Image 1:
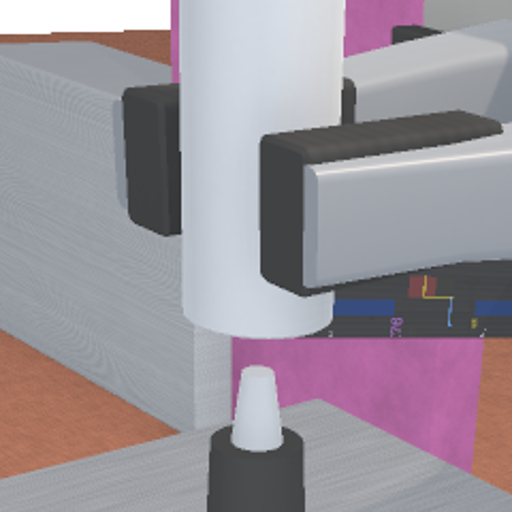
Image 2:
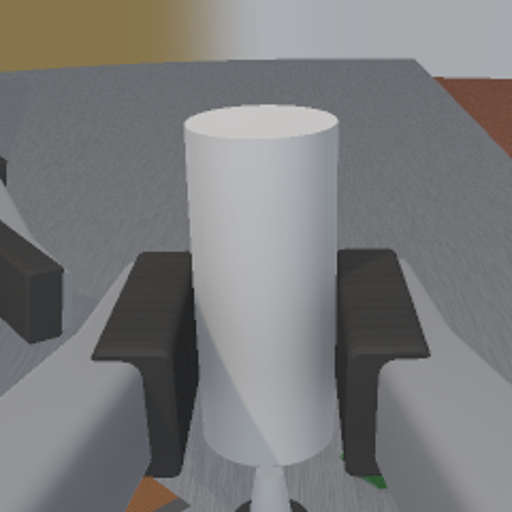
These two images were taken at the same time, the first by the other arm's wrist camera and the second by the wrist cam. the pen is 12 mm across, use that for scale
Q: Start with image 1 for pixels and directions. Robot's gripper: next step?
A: It's lined up and straight, so slide it straight on.
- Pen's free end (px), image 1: x=258, y=371
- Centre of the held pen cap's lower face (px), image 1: x=258, y=315
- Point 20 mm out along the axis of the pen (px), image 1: x=260, y=195
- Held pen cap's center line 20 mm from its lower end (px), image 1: x=260, y=131
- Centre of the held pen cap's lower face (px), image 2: x=269, y=429
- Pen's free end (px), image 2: x=269, y=471
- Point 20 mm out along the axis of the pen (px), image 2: x=265, y=337
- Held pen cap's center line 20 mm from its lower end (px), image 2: x=265, y=286
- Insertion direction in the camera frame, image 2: [0.02, 0.91, 0.41]
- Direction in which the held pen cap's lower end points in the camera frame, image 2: [0.02, 0.91, 0.41]
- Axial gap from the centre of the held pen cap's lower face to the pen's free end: 0.007 m
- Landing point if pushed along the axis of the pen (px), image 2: x=270, y=471
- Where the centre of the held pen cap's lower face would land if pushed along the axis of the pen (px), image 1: x=257, y=371
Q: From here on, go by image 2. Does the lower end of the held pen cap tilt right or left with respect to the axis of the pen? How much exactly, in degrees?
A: 0°
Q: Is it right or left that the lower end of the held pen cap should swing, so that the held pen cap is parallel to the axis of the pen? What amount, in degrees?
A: 0°
